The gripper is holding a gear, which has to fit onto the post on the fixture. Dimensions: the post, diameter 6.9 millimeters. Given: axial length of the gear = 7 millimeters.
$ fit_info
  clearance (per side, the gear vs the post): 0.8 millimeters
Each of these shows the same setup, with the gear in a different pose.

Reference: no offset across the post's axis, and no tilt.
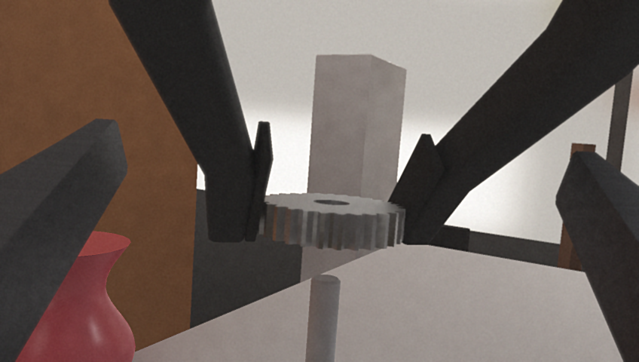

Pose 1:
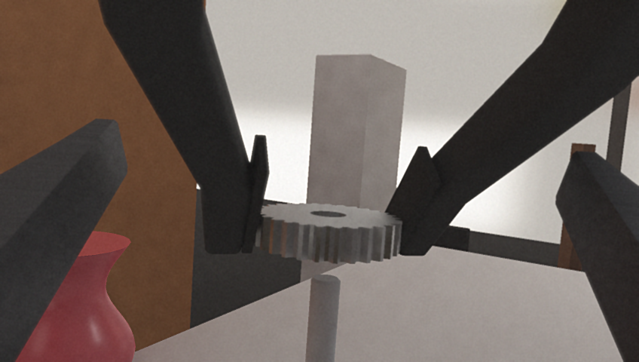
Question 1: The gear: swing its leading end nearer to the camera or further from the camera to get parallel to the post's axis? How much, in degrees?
0 degrees
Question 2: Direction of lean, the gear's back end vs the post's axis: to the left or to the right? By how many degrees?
0 degrees
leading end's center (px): (326, 244)

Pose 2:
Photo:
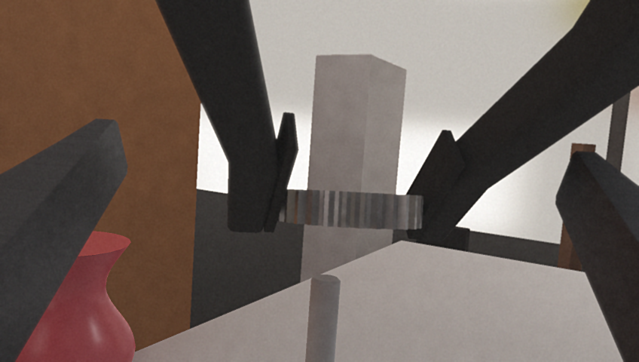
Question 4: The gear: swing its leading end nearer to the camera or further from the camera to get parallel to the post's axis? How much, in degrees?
7 degrees further
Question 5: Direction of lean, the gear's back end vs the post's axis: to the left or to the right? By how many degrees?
1 degree left
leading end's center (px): (348, 223)
